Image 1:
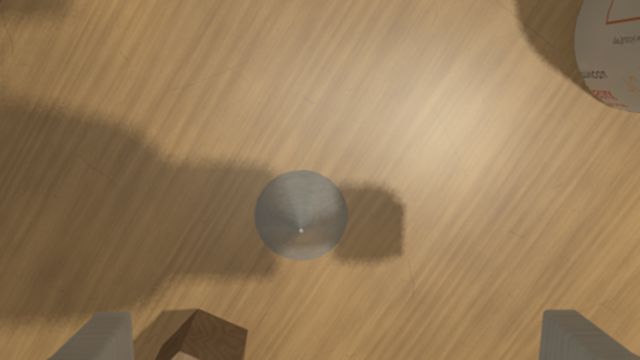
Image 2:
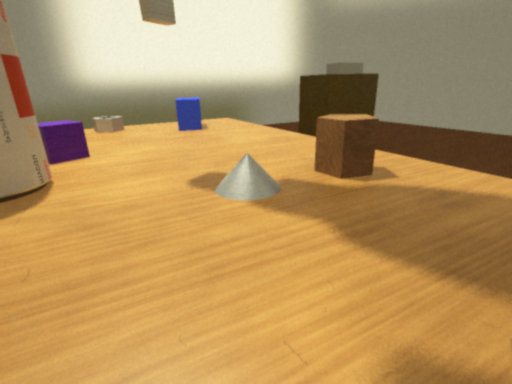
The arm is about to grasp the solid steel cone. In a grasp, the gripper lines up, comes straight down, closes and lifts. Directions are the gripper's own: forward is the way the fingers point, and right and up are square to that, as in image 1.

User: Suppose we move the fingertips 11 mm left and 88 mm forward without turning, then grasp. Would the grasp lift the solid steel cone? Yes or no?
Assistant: No

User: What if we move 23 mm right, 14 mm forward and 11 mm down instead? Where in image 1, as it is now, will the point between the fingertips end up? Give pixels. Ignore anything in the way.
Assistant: (412, 359)

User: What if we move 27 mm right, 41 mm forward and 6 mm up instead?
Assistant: (408, 271)

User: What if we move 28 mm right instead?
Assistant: (440, 347)
